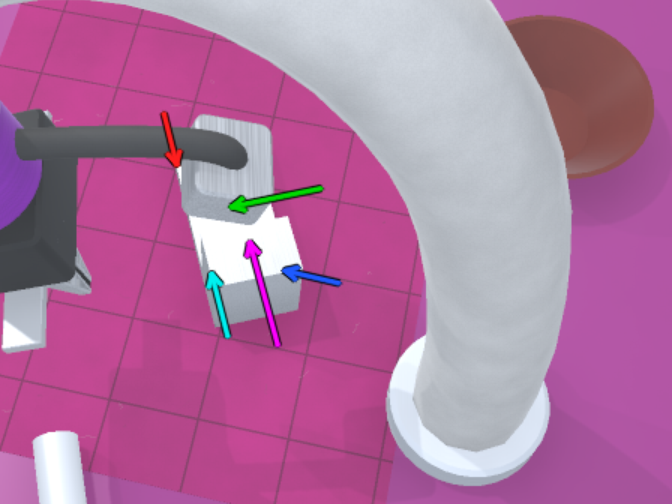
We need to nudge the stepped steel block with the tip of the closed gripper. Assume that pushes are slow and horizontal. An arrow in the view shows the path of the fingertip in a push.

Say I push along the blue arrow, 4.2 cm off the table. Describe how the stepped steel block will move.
It slides, and turns clockwise by about 10° (seen from above).

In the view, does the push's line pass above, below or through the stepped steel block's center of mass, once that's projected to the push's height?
Below it

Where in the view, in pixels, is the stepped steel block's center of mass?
(242, 248)

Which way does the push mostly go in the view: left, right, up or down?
left

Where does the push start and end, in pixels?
From (338, 283) to (284, 270)
